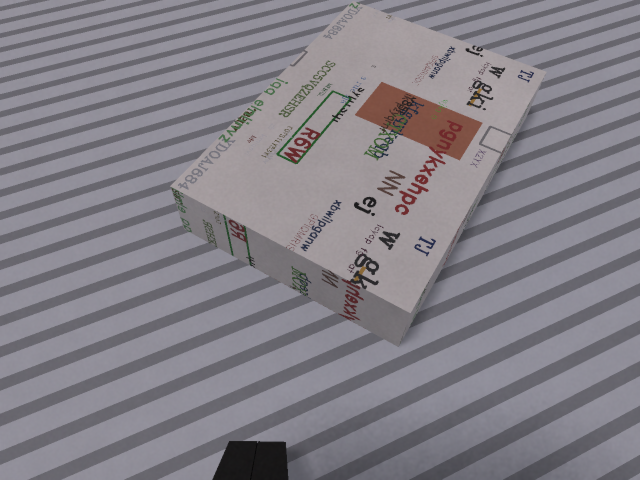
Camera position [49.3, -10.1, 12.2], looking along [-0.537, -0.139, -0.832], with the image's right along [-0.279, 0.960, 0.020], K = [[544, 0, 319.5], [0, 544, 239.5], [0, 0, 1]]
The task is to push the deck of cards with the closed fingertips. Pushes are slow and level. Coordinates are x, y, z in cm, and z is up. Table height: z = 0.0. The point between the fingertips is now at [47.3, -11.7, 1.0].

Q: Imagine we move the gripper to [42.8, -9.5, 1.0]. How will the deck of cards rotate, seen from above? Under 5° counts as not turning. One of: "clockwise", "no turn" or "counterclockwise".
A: counterclockwise

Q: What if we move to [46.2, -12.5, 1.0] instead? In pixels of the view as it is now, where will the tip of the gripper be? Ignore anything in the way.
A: [239, 390]

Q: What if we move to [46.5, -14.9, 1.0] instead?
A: [129, 369]

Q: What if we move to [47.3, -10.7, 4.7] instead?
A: [307, 412]
